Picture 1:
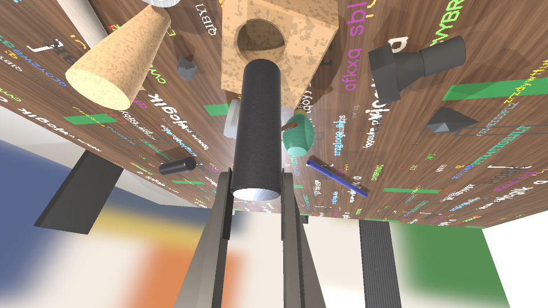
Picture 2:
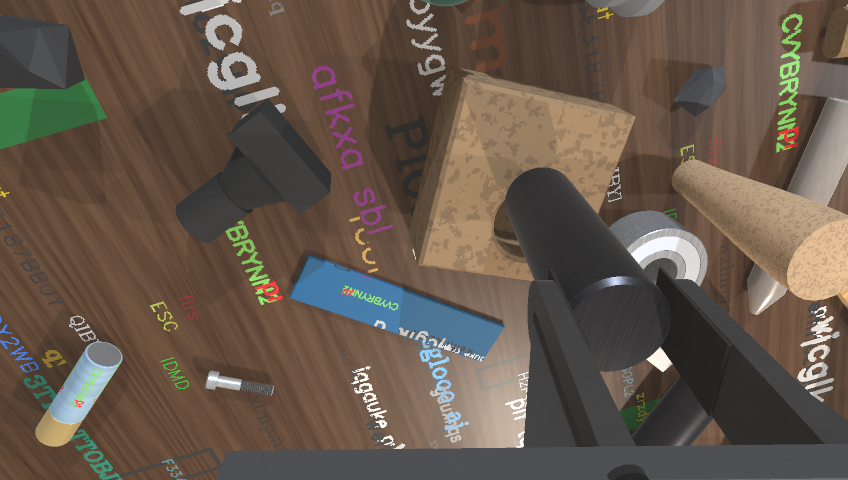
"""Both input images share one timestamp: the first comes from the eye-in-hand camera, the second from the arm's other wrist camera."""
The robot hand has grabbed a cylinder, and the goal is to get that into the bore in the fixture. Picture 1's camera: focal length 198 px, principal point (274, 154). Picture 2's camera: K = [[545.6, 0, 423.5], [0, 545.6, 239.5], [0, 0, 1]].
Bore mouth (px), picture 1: (260, 47)
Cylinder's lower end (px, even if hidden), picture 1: (262, 73)
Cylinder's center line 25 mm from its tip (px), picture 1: (260, 104)
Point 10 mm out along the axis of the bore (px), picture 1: (257, 58)
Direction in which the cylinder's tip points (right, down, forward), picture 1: [0.01, -0.89, 0.46]
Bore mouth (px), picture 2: (534, 224)
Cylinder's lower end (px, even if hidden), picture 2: (539, 199)
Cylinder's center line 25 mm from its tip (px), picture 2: (556, 228)
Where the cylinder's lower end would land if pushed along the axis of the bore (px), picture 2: (532, 192)
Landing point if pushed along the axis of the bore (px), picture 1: (264, 66)

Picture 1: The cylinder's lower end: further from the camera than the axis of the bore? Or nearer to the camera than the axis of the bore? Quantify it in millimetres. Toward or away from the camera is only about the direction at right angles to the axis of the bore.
11.6 mm further

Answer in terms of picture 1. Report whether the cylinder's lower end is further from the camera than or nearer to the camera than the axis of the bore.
Further

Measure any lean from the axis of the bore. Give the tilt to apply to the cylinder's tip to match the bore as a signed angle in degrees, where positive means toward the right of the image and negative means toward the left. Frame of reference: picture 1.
+7°

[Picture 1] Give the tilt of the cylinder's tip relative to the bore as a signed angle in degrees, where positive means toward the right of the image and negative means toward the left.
-7°

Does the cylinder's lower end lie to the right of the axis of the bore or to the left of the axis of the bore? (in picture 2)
Left
